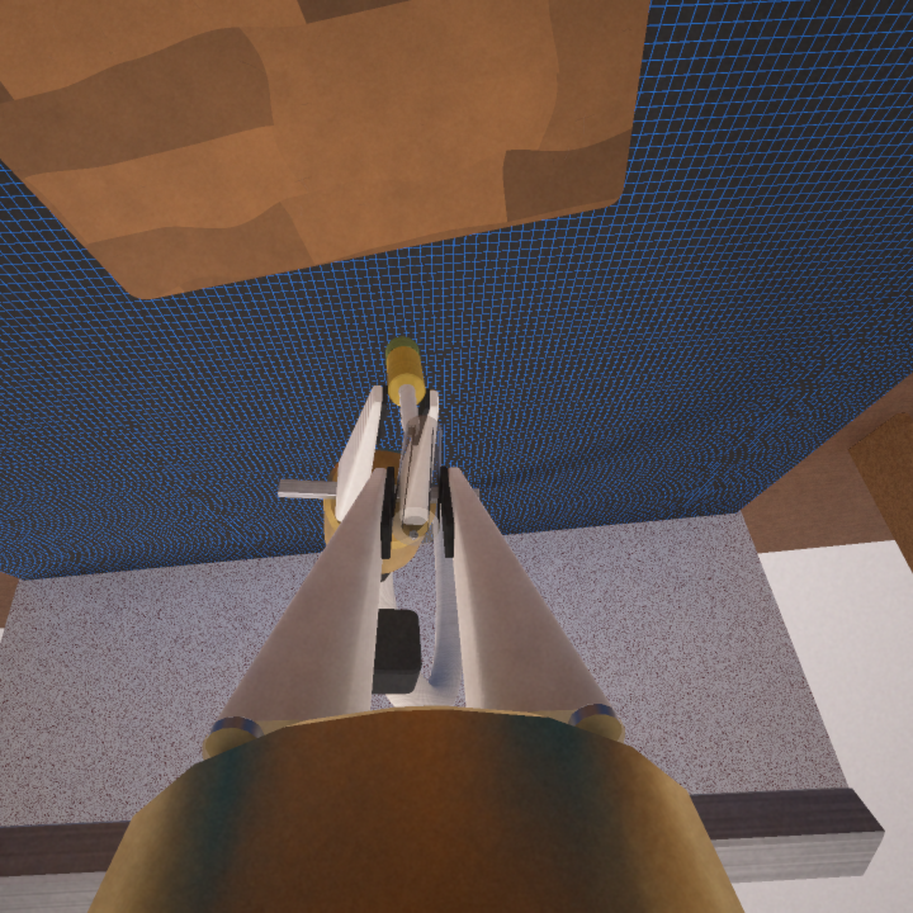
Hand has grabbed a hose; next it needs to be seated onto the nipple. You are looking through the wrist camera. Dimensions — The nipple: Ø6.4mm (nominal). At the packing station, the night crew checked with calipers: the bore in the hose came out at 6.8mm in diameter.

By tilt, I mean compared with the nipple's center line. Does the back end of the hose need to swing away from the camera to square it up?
Yes
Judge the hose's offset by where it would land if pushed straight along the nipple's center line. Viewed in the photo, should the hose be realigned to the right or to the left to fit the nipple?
Left
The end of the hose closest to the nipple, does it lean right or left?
It leans right.
